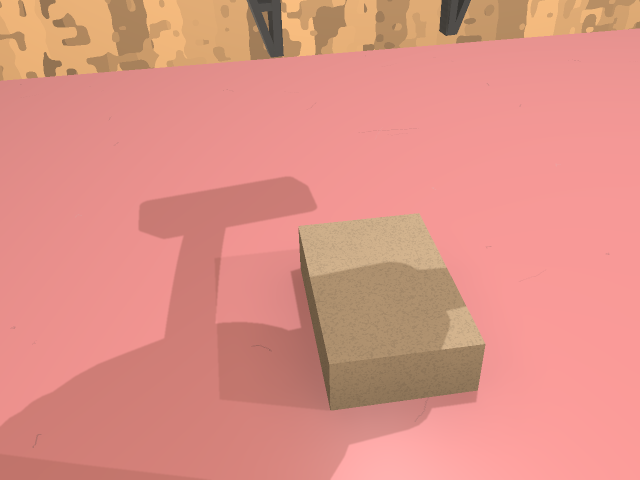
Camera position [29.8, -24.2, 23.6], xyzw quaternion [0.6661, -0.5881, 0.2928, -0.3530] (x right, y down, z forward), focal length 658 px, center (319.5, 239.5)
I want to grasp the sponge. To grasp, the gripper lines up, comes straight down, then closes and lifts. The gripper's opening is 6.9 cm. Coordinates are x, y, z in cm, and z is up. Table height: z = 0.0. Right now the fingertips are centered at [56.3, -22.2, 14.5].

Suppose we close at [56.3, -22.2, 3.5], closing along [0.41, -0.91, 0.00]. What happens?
The fingers miss it, and close on air.
